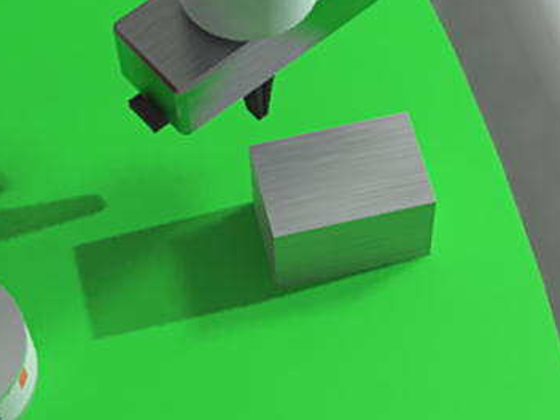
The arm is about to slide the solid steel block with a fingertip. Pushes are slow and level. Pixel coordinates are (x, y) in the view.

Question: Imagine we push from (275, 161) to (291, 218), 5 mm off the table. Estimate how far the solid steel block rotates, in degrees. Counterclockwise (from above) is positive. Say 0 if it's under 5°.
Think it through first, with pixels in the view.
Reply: In the view, it goes mostly down.
The center of mass is at (341, 201). Projected to the push's height, it's at (340, 223).
The push's line passes left of the center of mass.
Pushing down, left of the center of mass, turns it counterclockwise.
Answer: 26
